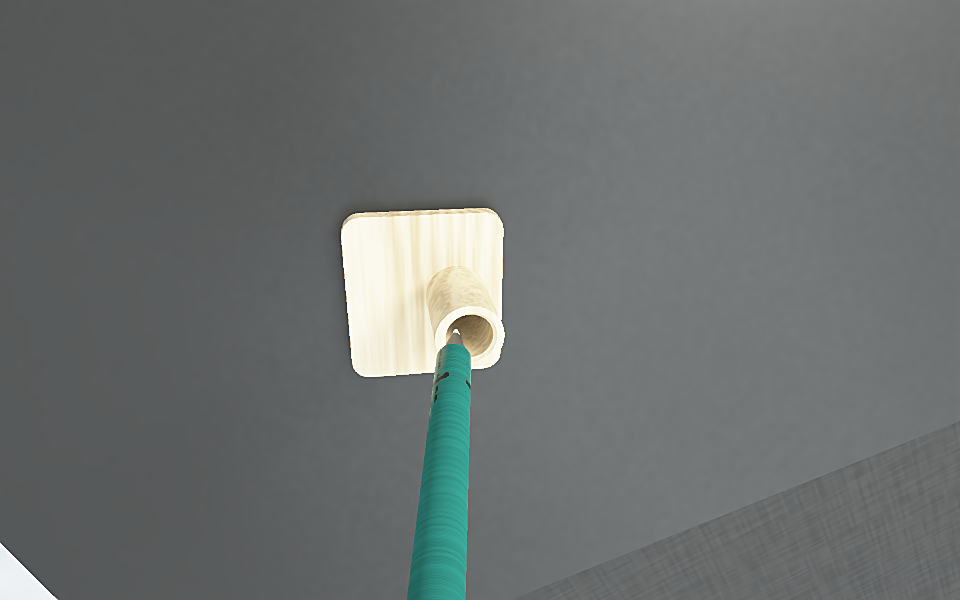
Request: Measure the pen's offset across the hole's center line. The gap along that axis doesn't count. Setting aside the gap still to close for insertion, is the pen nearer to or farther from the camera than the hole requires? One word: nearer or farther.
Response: nearer
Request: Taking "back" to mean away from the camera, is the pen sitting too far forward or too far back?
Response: too far forward
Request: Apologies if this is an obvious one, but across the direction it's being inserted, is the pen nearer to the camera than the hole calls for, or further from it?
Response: nearer
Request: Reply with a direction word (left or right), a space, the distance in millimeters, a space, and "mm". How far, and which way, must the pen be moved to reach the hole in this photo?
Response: right 3.4 mm
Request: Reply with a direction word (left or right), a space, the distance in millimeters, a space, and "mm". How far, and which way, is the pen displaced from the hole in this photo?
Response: left 3.4 mm
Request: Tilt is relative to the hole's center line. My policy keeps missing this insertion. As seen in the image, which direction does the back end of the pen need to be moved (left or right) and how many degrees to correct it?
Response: Right, 9.2 degrees
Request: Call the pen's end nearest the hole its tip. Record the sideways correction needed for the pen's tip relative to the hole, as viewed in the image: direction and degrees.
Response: Left, 9.2°
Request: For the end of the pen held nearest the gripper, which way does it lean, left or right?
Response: left
